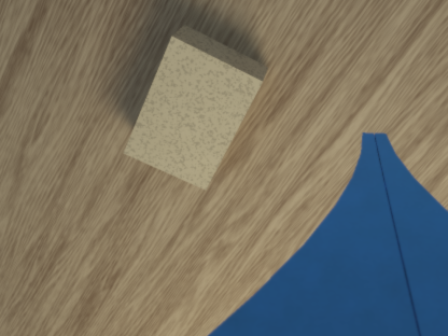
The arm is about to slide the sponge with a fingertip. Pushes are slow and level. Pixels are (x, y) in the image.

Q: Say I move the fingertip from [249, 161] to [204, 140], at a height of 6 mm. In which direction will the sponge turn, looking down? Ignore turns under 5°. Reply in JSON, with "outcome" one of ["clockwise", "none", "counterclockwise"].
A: {"outcome": "clockwise"}

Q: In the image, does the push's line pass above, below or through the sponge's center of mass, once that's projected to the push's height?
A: Below it

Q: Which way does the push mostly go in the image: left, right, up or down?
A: left
